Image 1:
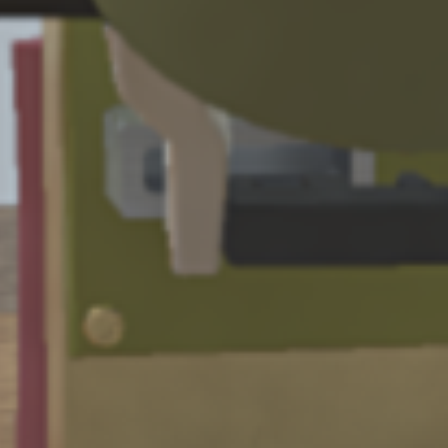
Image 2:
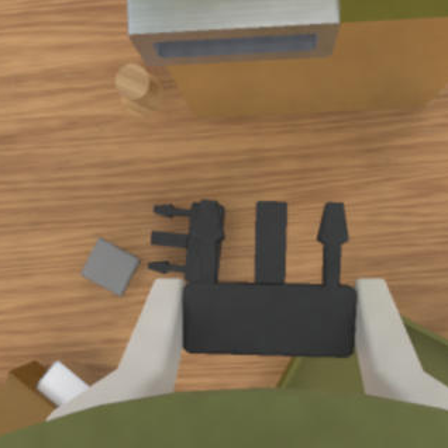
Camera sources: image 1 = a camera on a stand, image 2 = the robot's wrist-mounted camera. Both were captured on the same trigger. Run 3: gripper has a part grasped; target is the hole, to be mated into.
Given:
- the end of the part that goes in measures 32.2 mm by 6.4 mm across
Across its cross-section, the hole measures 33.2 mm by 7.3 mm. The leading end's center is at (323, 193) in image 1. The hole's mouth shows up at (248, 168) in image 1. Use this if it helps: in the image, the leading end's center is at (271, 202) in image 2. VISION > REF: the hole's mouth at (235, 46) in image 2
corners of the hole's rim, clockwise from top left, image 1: (144, 147), (351, 142), (351, 188), (144, 193)
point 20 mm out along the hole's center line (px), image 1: (269, 187)
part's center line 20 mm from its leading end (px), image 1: (339, 220)
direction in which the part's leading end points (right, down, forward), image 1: [-0.13, -0.28, 0.95]
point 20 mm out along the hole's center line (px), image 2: (239, 146)
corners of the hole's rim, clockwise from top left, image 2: (151, 42), (319, 33), (315, 50), (159, 58)
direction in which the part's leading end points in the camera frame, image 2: [0.02, -0.99, -0.12]
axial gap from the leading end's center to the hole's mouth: 32 mm
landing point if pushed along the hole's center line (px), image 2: (266, 42)
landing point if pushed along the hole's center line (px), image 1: (287, 161)

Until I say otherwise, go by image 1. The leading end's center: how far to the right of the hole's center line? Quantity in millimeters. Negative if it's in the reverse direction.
6

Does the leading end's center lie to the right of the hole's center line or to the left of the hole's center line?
right

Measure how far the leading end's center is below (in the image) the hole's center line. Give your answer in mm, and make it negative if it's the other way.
-1

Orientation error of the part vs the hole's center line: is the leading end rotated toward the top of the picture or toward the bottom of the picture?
up

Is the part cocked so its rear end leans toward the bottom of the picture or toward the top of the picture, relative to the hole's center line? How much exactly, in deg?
2° down
